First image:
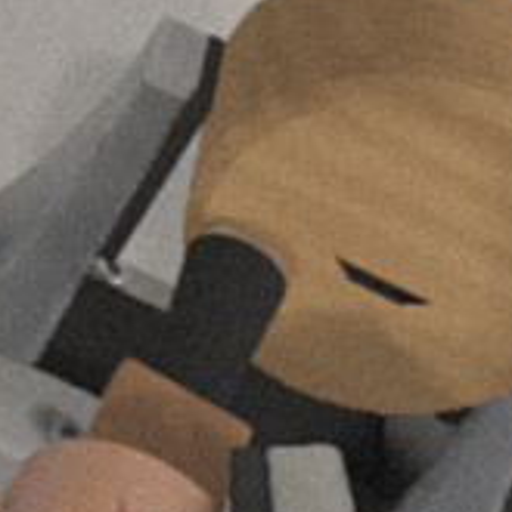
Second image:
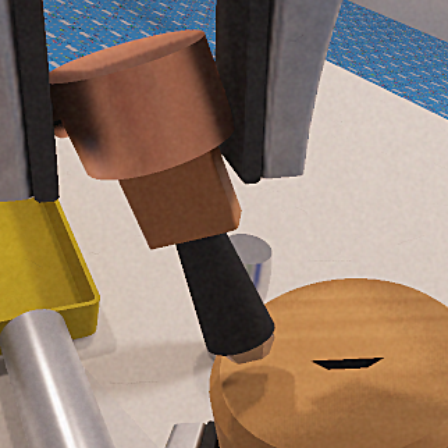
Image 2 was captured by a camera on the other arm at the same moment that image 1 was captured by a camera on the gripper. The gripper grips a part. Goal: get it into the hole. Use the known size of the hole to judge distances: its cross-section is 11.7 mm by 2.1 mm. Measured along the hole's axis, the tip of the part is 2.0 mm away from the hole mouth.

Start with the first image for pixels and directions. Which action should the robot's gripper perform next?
Swing the part's tail end 10° right, pivoting on its tip. Twist it 4° clockwise, as seen from its tail end. Move the part 13.3 mm right and 6.1 mm away from the camera. Then guide it straight in.
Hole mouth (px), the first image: (379, 286)
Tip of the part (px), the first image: (249, 240)
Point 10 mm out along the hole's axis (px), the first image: (380, 357)
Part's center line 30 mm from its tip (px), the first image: (154, 465)
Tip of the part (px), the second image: (250, 359)
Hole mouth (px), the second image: (347, 363)
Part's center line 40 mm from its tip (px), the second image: (152, 120)
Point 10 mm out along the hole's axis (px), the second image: (343, 311)
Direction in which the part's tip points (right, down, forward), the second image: [0.22, 0.87, 0.45]
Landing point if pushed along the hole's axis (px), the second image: (252, 370)
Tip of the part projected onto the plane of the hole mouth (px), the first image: (250, 227)
